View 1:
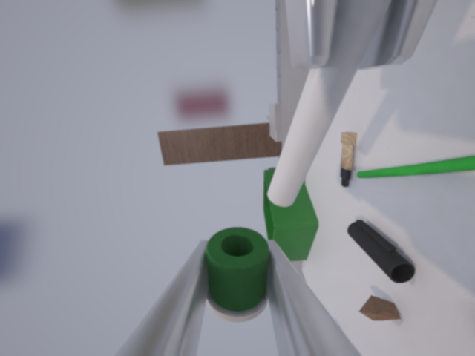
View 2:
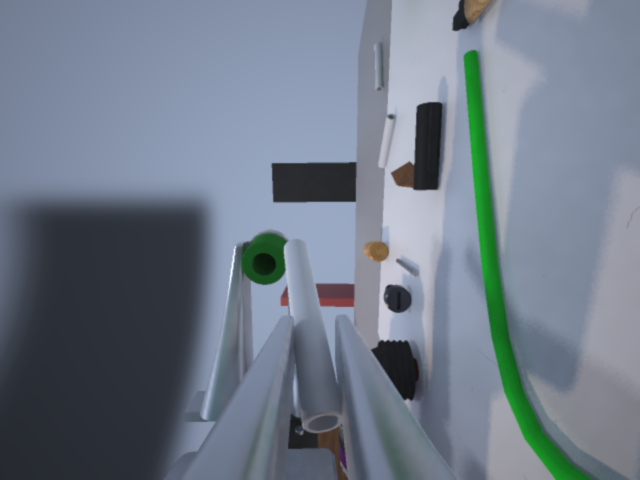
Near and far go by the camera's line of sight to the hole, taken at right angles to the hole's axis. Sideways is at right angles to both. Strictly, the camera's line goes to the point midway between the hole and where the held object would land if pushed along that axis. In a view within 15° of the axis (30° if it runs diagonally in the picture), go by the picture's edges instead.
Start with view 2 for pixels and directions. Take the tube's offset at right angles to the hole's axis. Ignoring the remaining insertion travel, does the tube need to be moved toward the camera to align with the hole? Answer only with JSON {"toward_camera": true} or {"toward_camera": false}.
{"toward_camera": false}
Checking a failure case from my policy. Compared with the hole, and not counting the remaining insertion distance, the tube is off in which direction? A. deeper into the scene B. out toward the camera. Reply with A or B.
B
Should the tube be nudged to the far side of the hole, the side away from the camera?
Yes
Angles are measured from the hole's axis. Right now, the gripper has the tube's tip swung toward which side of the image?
Left
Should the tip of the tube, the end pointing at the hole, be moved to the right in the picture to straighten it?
Yes
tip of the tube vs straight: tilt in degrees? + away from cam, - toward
-16°
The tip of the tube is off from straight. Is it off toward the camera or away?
toward
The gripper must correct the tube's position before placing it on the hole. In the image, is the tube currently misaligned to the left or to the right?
To the right
